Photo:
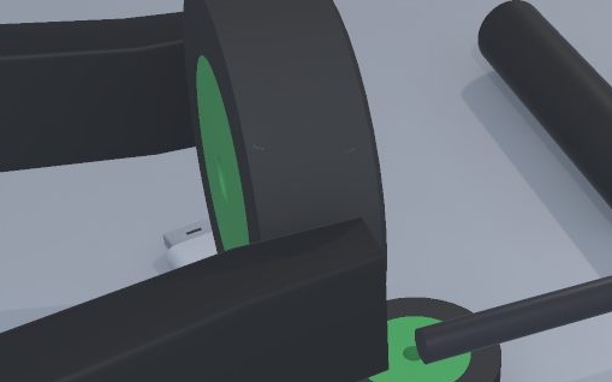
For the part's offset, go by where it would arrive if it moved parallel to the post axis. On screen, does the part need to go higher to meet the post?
No
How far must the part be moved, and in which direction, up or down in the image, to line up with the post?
27 mm down
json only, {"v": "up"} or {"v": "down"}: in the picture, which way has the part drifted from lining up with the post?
{"v": "up"}
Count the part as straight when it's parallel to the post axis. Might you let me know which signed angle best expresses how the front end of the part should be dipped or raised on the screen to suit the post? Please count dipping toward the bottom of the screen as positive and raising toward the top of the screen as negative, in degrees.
-4°
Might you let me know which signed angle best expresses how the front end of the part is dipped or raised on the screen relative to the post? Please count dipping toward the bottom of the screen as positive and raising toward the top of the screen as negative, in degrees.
+4°
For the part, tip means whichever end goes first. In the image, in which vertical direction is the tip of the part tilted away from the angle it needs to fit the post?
Down
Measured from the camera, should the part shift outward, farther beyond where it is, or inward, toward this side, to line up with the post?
Inward
